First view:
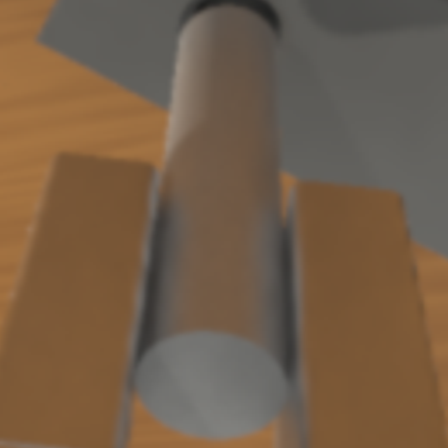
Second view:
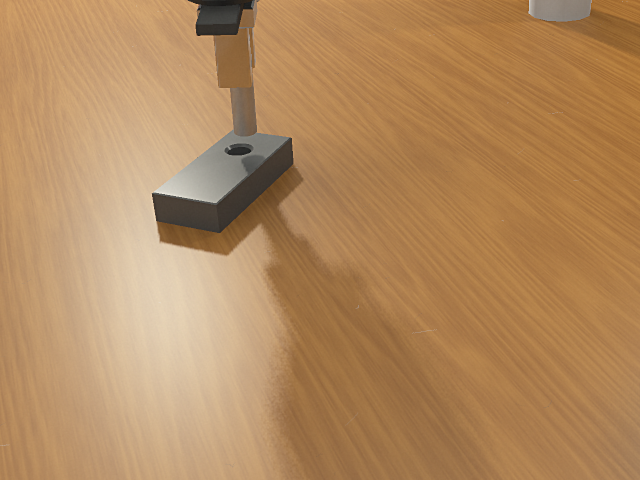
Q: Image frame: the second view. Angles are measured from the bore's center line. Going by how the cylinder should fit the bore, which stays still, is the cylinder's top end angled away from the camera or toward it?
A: The top end is angled 4 degrees toward the camera.

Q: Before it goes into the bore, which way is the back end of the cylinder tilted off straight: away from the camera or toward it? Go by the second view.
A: The back end is tilted 4° toward the camera.

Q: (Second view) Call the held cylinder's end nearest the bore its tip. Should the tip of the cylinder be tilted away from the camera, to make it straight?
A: No

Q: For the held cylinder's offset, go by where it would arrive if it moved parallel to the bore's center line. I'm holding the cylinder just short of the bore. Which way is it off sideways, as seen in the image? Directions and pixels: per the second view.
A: Right.
